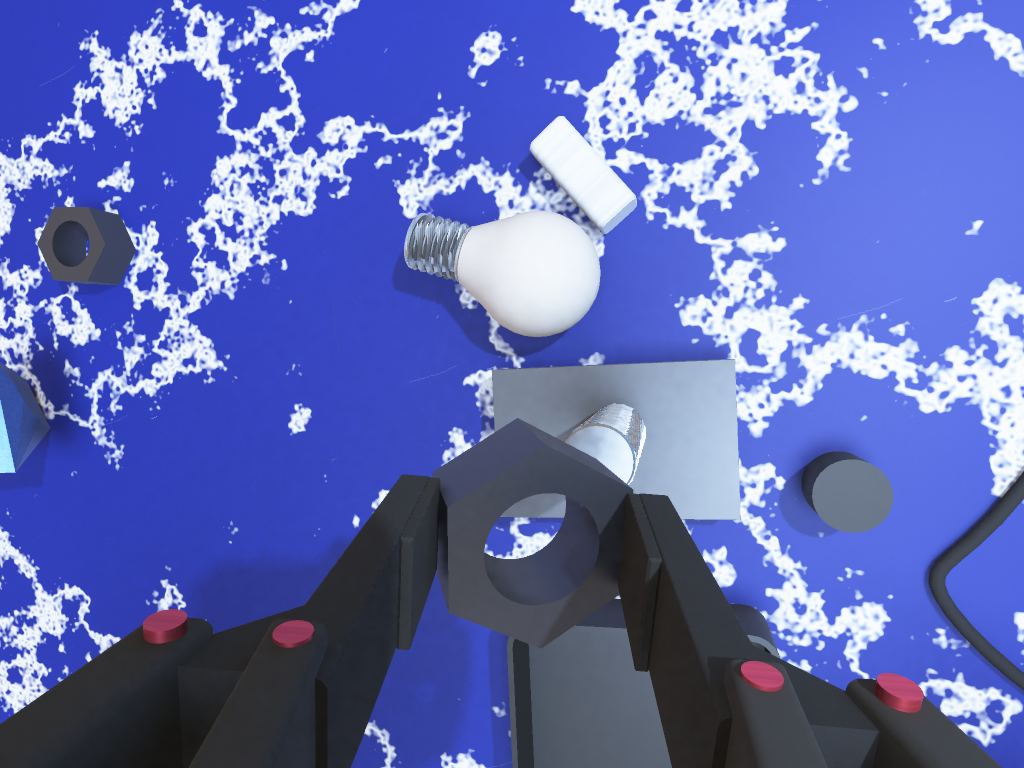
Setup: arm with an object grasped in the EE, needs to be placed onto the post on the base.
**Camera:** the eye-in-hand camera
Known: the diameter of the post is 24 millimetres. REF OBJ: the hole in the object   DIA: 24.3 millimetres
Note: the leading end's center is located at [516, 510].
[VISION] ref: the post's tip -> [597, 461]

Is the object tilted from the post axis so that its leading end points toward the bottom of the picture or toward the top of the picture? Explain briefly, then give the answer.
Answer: Leading end at [516, 510]
20 mm back along its center line: [542, 549]
If it were straight, that would be at [493, 534]
The difference has a component of 15.8 px toward the bottom of the picture
At about 4.91 px/mm, that's 15.8 / 4.91 = 3.2 mm
Its tail end leans asin(3.2 / 20) = 9° that way, so its leading end points toward the top of the picture
Final answer: Up
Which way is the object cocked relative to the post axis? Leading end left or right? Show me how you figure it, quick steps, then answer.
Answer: Leading end at [516, 510]
20 mm back along its center line: [542, 549]
If it were straight, that would be at [493, 534]
The difference has a component of 46.1 px right
At about 4.86 px/mm, that's 46.1 / 4.86 = 9.5 mm
Its tail end leans asin(9.5 / 20) = 28° that way, so its leading end points left
Final answer: Left
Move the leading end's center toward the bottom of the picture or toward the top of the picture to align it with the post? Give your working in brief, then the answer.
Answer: Leading end at [516, 510], post at [597, 461]
Gap along the axis ≈ 52.7 mm
Pushed straight on, it lands at [555, 470]
Its miss has a component of 10.4 px toward the bottom of the picture
Scale that way ≈ 3.23 px/mm
Offset = 10.4 / 3.23 = 3.2 mm
Final answer: Up
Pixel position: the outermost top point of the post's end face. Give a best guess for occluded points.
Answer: [597, 426]
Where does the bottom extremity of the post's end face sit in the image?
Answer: [596, 496]
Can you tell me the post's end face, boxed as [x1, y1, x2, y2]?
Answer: [562, 426, 633, 496]
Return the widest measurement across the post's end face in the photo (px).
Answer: 72
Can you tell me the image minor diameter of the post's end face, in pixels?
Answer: 69
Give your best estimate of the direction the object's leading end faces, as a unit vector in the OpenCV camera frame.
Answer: [-0.26, -0.21, 0.94]
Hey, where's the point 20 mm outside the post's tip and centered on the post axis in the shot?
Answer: [589, 473]
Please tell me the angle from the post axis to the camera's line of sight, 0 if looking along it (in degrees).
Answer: 11
